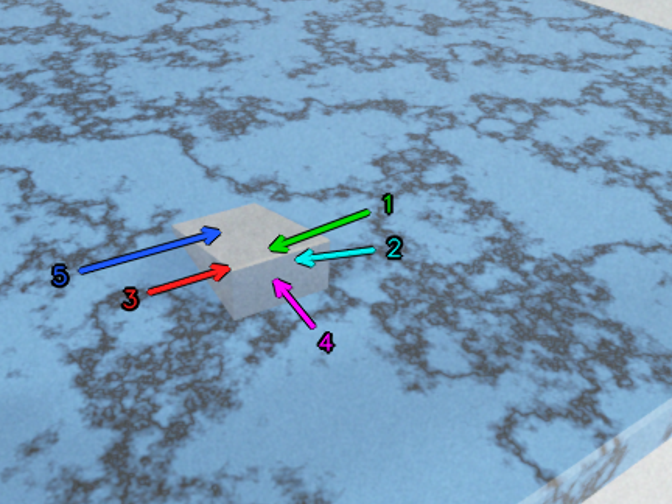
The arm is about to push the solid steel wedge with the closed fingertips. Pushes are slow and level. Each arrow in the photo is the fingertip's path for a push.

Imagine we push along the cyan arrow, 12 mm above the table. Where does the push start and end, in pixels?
From (372, 250) to (298, 259)

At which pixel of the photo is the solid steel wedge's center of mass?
(254, 253)

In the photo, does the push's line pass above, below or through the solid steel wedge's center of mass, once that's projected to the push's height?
Below it

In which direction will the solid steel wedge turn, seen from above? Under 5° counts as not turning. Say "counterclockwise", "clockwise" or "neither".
clockwise
